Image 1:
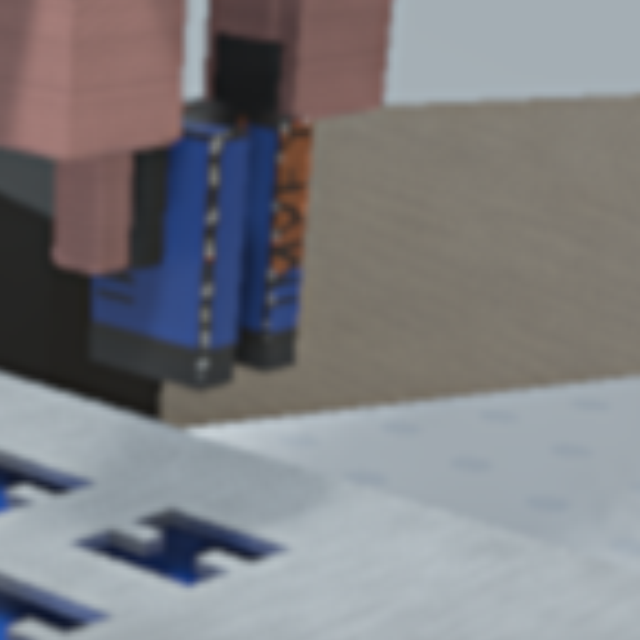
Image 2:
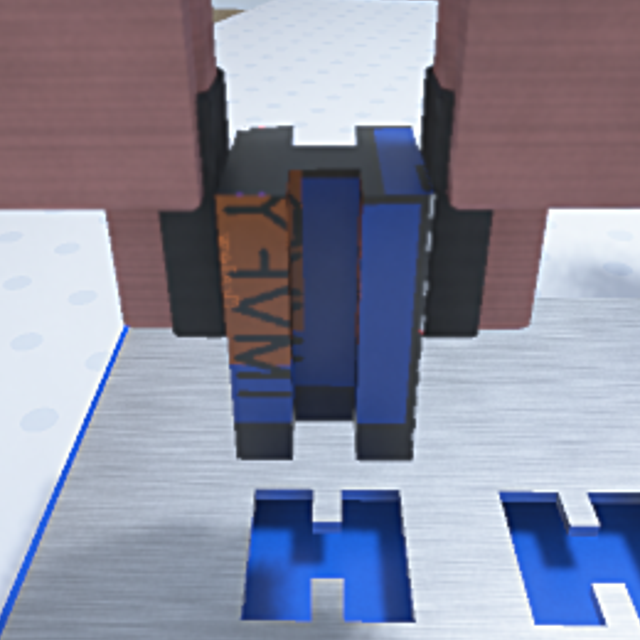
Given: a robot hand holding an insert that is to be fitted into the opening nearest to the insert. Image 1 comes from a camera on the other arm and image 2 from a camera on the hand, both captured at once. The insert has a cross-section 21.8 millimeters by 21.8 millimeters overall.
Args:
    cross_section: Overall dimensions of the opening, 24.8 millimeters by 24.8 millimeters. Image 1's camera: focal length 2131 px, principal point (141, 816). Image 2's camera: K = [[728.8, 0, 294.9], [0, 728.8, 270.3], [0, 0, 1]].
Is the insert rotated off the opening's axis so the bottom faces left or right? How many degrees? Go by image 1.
0 deg
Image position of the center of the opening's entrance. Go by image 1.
(180, 546)
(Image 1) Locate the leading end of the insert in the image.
(192, 362)
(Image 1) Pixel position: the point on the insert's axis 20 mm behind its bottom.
(200, 227)
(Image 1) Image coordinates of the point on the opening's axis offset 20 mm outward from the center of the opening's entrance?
(187, 421)
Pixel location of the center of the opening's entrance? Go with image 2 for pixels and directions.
(327, 549)
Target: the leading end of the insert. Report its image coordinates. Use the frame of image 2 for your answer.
(324, 403)
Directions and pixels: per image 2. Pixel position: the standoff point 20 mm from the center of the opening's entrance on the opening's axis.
(327, 453)
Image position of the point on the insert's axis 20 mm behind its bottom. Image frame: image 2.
(324, 276)
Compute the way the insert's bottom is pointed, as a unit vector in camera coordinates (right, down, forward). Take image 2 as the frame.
[0.02, 0.87, 0.49]
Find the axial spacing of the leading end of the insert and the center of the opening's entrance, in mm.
29.1
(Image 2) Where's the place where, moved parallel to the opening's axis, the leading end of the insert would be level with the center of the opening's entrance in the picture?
(324, 548)
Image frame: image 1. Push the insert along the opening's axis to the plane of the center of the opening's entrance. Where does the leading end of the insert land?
(182, 545)
